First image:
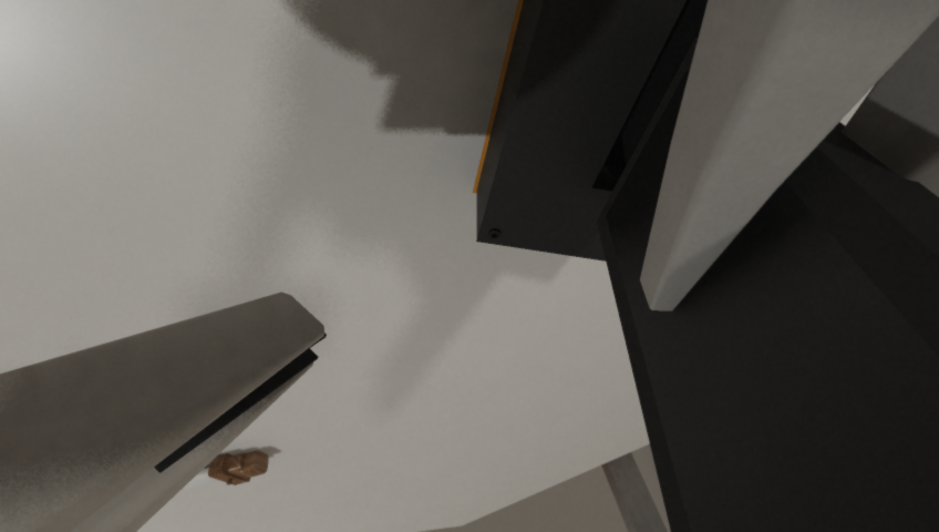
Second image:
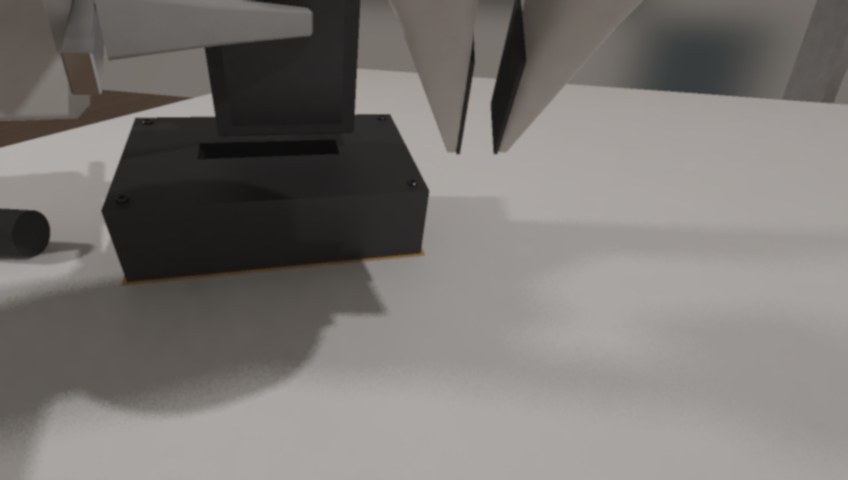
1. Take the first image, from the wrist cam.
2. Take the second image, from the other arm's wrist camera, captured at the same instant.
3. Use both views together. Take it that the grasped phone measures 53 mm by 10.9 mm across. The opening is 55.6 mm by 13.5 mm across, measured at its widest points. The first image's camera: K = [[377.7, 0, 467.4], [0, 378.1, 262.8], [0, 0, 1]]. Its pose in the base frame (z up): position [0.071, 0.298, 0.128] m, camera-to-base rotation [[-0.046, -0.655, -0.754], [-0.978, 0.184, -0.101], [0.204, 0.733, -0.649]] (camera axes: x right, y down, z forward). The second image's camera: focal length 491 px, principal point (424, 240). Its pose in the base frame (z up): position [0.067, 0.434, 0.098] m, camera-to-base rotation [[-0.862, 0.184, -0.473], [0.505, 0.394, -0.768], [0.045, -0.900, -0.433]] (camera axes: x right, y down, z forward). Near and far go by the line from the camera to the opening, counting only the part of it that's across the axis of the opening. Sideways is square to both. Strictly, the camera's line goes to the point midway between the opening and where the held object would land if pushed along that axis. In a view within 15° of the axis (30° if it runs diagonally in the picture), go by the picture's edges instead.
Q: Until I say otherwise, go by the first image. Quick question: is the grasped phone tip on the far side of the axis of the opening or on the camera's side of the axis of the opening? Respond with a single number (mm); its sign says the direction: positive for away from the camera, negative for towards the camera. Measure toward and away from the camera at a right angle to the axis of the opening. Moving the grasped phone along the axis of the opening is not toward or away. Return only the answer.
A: +5

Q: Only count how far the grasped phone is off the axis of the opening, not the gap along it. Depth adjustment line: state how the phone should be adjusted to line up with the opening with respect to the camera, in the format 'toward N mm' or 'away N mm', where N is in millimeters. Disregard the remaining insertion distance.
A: toward 5 mm

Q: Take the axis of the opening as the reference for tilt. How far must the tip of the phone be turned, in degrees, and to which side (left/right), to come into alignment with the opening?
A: 2 degrees, left

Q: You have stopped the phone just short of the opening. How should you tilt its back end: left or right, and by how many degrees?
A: Right, 2°

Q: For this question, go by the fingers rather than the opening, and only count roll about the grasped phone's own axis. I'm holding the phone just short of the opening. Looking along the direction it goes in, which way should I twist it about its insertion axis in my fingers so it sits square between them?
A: Counterclockwise

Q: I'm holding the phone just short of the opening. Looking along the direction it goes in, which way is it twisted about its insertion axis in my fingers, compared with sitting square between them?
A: Clockwise

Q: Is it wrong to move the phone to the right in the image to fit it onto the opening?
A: No

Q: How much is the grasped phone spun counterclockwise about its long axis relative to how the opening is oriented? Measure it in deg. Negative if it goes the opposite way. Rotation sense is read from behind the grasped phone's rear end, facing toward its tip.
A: +1
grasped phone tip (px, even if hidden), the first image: (654, 148)
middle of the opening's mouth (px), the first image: (657, 107)
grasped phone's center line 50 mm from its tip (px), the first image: (727, 290)
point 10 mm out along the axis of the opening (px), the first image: (670, 124)
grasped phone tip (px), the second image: (287, 129)
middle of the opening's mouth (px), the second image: (270, 148)
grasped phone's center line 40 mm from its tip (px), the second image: (282, 29)
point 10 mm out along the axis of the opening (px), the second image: (268, 126)
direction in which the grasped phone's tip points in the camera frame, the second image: [-0.14, 0.74, 0.66]
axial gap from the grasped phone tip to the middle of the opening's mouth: 8 mm
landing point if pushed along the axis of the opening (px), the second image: (288, 147)
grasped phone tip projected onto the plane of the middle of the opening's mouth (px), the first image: (645, 133)

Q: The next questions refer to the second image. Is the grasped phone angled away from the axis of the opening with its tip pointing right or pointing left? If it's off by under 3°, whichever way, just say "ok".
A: ok

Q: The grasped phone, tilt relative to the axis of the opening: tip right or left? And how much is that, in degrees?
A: left, 1°
